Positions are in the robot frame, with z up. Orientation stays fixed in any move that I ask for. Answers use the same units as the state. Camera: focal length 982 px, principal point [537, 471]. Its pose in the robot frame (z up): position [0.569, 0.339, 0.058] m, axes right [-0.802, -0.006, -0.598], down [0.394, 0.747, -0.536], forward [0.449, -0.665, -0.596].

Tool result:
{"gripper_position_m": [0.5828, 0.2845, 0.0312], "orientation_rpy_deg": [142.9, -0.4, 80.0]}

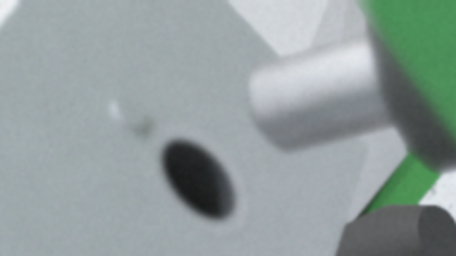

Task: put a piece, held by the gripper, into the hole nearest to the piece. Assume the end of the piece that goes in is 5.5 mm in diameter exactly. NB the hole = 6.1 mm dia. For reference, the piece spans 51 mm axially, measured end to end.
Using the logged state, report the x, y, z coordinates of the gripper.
[0.5828, 0.2845, 0.0312]
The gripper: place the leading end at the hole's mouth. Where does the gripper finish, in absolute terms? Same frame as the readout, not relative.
[0.5904, 0.2842, 0.0305]
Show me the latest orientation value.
[142.9, -0.4, 80.0]
